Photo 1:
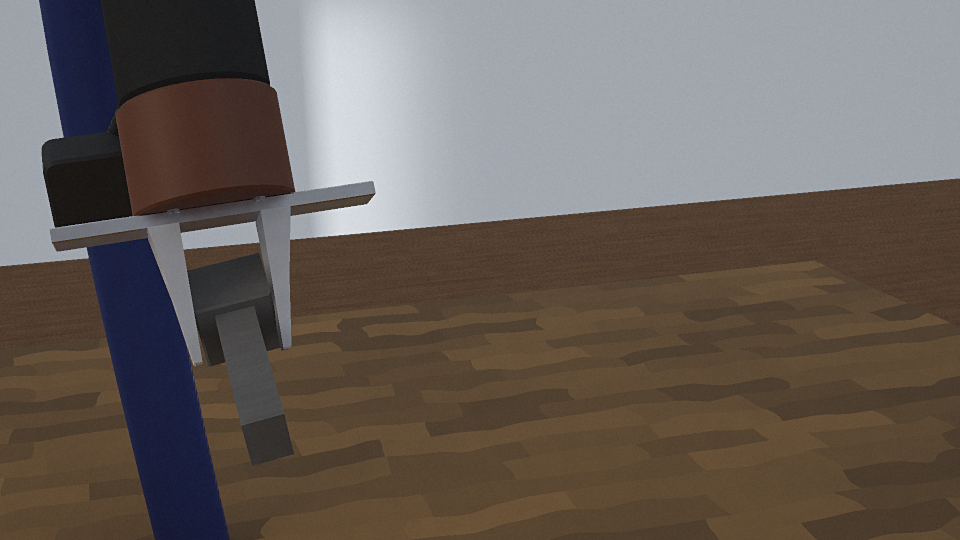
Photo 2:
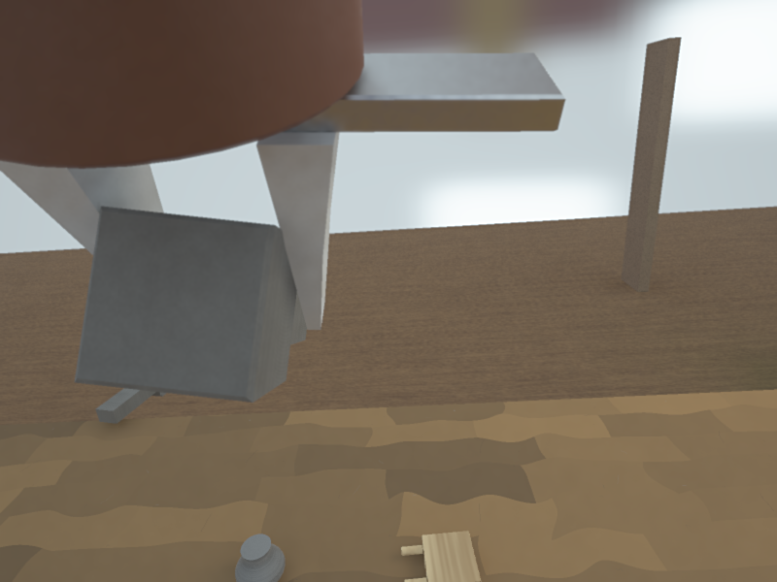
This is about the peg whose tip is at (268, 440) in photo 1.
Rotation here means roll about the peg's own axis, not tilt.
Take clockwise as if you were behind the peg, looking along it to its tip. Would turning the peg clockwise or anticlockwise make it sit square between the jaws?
anticlockwise
